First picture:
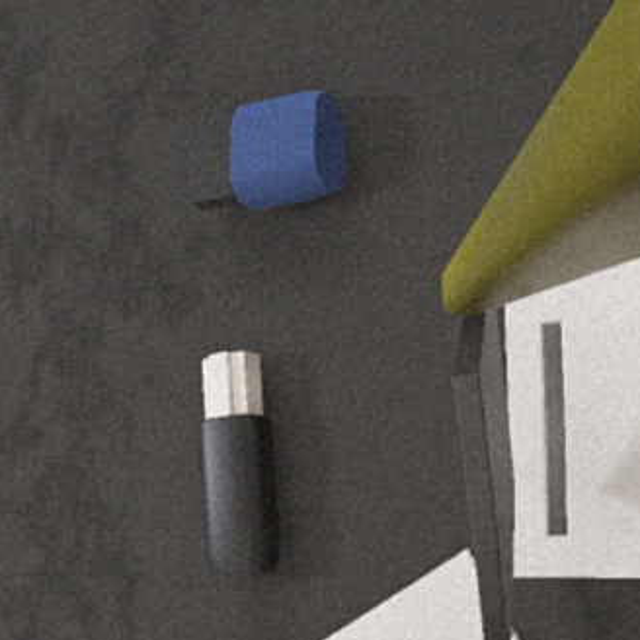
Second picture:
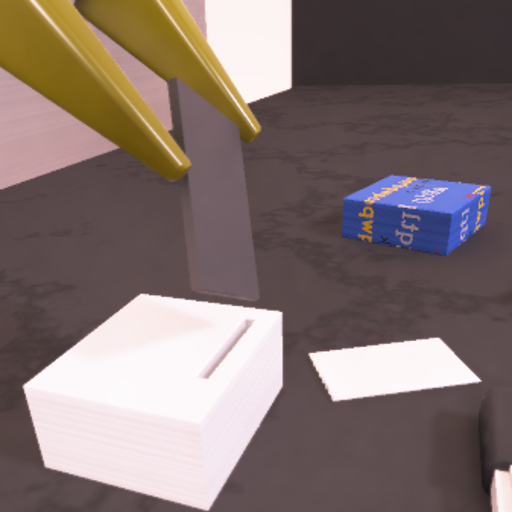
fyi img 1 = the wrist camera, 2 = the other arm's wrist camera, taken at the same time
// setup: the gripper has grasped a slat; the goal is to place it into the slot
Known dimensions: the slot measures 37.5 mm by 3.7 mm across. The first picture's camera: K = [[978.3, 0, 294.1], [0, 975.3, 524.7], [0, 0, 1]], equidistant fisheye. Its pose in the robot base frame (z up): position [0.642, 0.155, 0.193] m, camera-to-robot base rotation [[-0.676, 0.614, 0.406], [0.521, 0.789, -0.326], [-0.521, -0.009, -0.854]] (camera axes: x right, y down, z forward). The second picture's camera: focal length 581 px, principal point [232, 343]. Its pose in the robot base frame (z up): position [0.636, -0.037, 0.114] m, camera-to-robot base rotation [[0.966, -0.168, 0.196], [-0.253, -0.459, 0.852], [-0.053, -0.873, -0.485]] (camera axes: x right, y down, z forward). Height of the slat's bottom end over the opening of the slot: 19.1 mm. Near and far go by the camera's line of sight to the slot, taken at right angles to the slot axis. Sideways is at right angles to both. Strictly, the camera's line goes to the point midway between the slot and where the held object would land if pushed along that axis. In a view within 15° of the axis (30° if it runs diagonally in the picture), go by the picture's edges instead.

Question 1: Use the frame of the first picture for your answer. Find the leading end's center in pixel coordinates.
[495, 380]

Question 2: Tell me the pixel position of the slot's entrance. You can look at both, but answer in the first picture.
[554, 427]

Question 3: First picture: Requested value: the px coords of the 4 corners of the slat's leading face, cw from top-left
[472, 268], [490, 266], [515, 485], [498, 486]

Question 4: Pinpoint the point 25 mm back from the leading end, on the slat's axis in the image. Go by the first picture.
[491, 438]

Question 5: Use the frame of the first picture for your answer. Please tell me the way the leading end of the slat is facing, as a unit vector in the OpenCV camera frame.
[0.21, -0.45, 0.87]

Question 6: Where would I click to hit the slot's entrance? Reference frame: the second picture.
[227, 345]

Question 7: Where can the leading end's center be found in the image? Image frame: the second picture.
[229, 296]

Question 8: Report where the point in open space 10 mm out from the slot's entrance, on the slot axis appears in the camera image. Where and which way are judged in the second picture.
[225, 315]

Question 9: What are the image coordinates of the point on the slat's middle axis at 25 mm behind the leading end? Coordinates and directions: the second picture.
[218, 206]

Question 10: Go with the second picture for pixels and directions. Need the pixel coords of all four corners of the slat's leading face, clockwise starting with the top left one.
[191, 291], [201, 289], [259, 299], [251, 301]

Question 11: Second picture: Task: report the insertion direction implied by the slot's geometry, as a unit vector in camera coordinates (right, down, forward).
[0.05, 0.87, 0.49]

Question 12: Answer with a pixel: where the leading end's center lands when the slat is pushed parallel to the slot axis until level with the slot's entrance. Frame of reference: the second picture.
[232, 356]

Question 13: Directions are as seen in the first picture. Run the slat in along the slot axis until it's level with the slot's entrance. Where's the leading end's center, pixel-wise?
[532, 396]

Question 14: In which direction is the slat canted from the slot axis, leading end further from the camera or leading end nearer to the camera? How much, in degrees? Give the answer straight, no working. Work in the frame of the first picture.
27 deg further

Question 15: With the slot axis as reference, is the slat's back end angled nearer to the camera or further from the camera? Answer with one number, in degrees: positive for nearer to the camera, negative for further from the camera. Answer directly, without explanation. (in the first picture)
27

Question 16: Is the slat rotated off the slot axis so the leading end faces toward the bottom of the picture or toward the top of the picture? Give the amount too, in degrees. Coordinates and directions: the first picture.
18 deg up

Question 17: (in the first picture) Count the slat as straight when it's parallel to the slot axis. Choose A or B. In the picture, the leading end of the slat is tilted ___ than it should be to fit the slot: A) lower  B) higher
B

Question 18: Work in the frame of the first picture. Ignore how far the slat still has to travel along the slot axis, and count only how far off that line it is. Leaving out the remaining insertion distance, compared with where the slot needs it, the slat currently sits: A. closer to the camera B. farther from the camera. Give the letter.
B

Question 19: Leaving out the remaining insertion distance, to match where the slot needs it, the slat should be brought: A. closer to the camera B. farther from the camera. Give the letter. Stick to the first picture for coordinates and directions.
A

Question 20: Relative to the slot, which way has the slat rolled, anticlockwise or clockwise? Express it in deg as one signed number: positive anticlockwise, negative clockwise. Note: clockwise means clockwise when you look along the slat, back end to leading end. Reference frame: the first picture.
0

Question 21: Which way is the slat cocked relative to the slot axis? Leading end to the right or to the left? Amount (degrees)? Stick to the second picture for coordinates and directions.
3 deg right
